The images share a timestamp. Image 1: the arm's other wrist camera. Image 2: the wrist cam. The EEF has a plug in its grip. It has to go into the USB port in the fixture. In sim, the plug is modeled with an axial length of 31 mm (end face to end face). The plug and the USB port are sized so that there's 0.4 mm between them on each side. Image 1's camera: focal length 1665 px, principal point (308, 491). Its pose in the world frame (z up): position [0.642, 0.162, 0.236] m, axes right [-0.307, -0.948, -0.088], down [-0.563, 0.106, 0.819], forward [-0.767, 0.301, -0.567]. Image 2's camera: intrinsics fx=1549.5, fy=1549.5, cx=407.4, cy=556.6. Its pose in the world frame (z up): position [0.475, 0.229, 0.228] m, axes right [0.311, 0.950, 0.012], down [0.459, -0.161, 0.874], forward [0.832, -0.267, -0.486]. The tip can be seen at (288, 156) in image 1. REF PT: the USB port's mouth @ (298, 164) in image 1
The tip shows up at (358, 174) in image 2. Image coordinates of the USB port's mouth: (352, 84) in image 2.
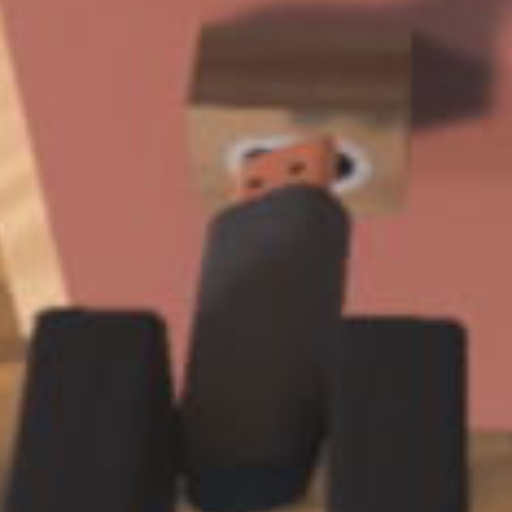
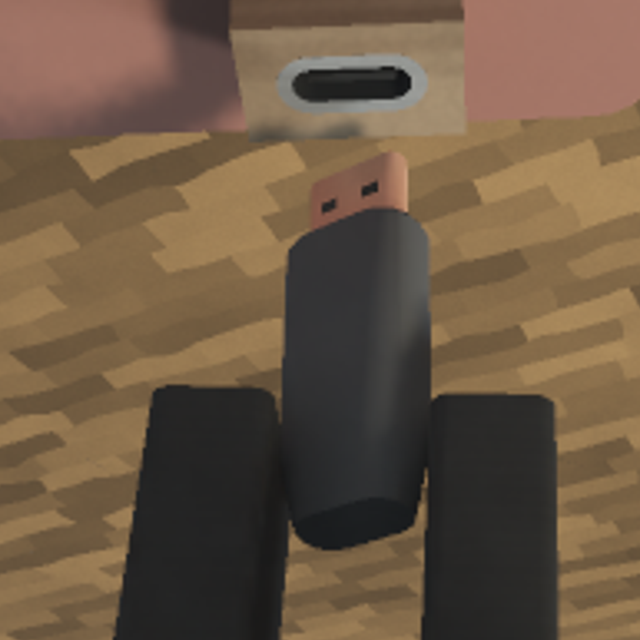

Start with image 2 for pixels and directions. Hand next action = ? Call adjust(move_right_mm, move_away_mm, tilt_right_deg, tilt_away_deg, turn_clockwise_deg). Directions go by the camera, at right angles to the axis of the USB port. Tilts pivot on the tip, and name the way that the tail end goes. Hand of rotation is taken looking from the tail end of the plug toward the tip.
adjust(-0.5, -5.0, 0, 0, 28)
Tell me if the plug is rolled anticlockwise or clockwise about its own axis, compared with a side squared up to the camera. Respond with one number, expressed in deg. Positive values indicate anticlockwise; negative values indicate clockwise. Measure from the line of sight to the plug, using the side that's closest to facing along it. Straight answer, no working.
+33
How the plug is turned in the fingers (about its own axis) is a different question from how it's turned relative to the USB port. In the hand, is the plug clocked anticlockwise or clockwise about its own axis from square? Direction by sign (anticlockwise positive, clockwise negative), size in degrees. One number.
+30
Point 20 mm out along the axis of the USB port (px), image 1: (273, 358)
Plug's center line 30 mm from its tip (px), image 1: (247, 476)
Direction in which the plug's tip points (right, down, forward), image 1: [0.08, -0.82, 0.57]
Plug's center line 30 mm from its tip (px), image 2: (354, 509)
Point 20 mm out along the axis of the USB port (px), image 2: (350, 292)
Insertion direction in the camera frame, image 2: [-0.01, -0.87, 0.49]
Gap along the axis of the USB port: 4 mm
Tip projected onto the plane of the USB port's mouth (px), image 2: (358, 132)
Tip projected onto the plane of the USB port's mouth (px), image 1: (293, 116)
